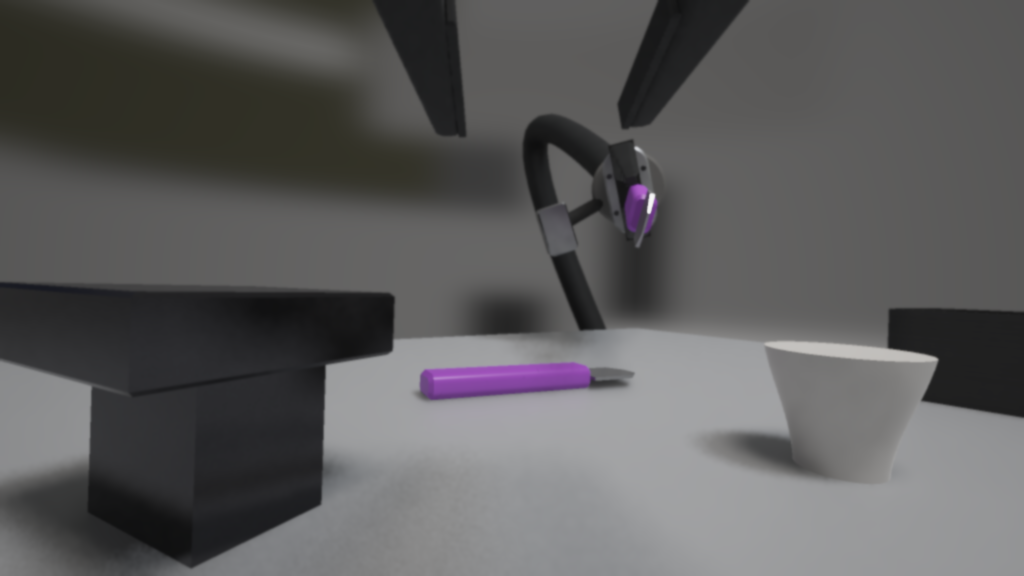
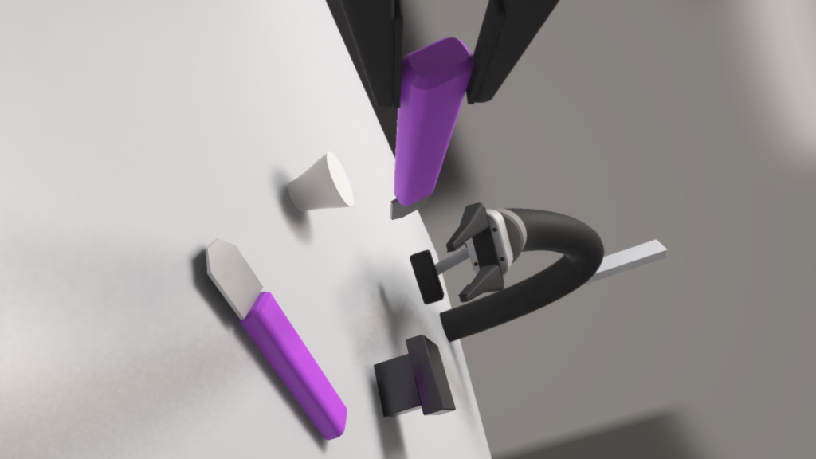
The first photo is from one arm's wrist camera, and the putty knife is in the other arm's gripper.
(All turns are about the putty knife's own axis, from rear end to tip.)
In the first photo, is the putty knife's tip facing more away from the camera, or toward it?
Toward

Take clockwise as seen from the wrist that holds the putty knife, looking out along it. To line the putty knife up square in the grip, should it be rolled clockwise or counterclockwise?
Clockwise

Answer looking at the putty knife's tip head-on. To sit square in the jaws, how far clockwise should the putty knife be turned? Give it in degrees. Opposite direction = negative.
-26
